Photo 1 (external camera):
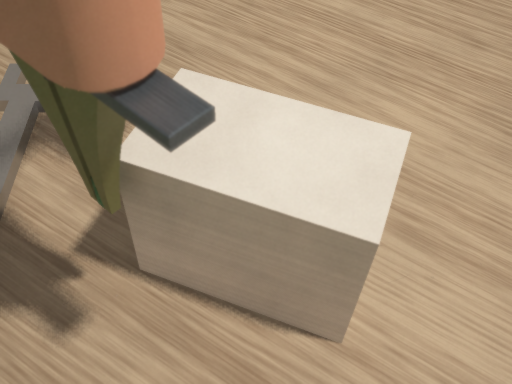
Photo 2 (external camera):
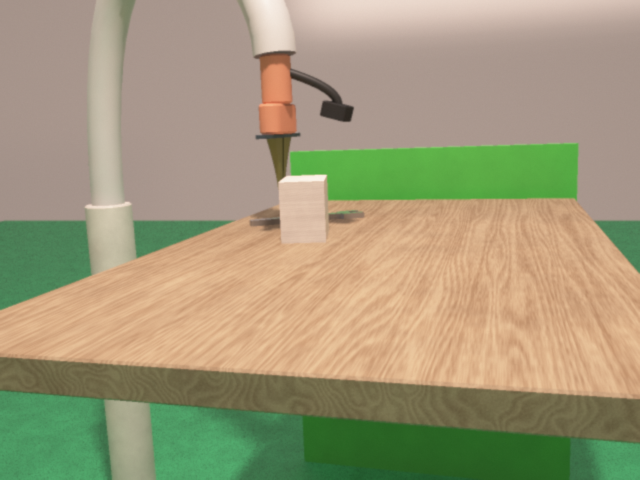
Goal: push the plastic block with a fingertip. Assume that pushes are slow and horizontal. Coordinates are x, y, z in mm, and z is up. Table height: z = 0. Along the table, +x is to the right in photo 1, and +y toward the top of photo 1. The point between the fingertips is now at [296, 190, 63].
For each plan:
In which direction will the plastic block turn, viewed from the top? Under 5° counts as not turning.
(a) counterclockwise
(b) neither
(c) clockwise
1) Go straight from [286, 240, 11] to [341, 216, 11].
b
